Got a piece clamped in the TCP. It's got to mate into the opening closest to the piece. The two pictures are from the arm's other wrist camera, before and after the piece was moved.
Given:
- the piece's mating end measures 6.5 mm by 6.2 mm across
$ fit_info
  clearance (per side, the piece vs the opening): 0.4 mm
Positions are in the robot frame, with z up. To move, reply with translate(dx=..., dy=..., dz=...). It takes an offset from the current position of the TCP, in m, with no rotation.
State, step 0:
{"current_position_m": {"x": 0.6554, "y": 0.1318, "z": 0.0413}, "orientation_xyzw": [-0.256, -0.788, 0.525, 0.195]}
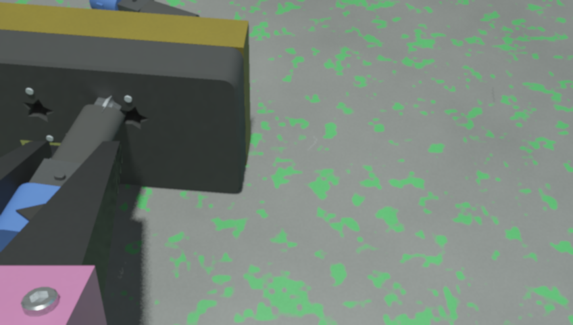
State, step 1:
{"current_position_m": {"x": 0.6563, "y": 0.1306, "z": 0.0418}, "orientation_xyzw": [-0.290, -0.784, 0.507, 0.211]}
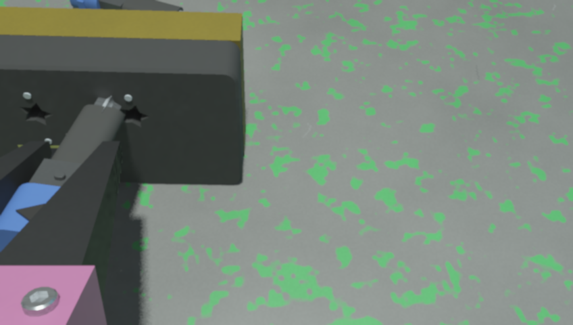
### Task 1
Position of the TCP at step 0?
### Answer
{"x": 0.6554, "y": 0.1318, "z": 0.0413}
